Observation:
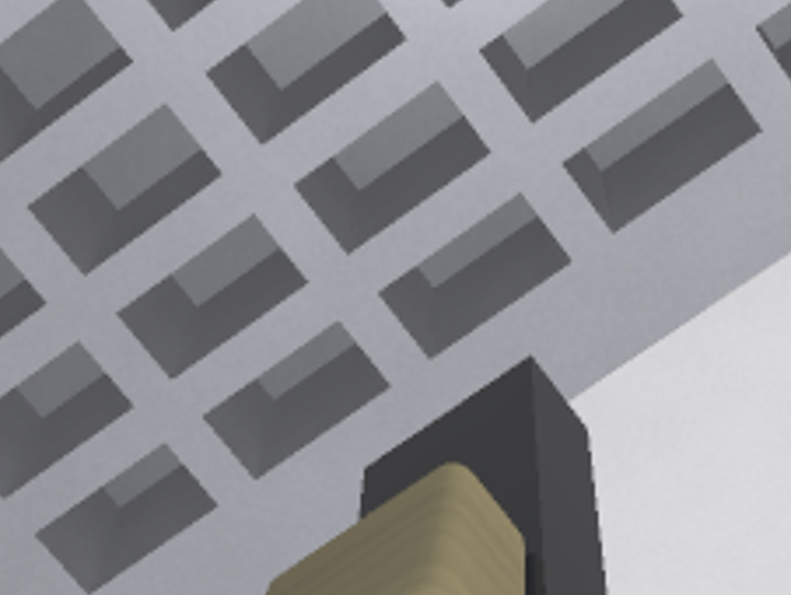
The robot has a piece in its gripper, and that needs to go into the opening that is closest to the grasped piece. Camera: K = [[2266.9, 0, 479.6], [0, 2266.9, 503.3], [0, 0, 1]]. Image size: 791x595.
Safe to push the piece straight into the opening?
Yes. It's lined up and straight, so slide it straight in.
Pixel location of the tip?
[475, 448]
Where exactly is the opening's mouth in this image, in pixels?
[474, 277]
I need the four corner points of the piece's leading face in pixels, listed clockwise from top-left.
[364, 467], [530, 354], [587, 428], [422, 538]
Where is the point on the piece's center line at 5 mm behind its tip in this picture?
[475, 470]
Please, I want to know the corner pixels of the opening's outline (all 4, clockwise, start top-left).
[377, 292], [520, 191], [572, 261], [429, 360]
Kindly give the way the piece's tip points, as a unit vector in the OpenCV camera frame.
[0.00, -0.40, 0.91]
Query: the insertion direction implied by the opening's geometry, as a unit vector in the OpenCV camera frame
[0.00, -0.40, 0.91]
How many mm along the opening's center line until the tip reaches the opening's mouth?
48.2 mm
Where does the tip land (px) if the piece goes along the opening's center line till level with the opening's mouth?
[476, 278]
